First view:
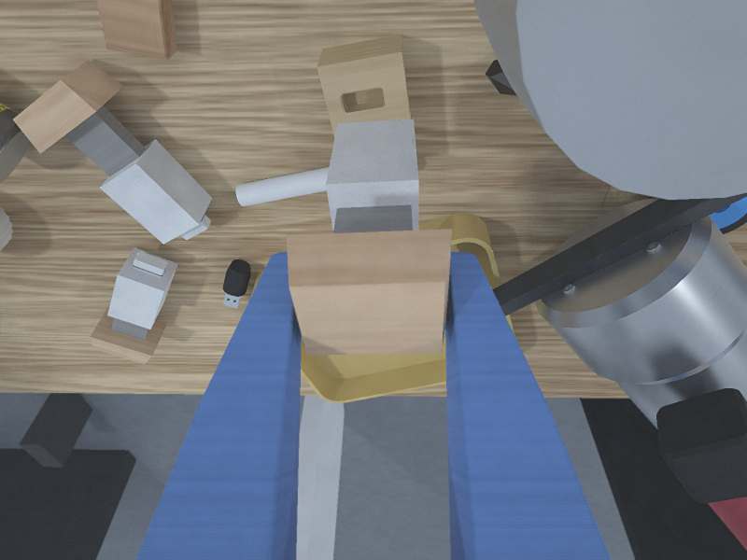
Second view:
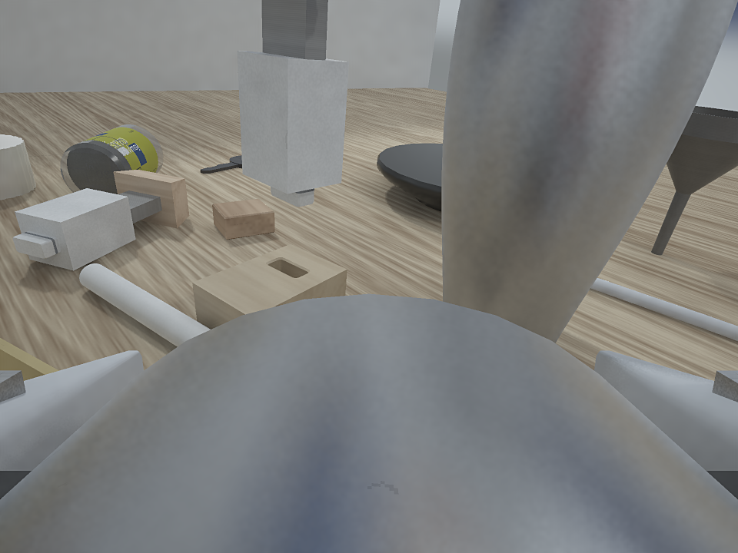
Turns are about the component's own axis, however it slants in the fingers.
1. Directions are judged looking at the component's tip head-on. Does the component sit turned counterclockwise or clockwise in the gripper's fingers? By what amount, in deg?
Clockwise, 3.9°
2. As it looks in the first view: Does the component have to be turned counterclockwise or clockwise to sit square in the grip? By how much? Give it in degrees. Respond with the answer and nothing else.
Clockwise, 3.9°
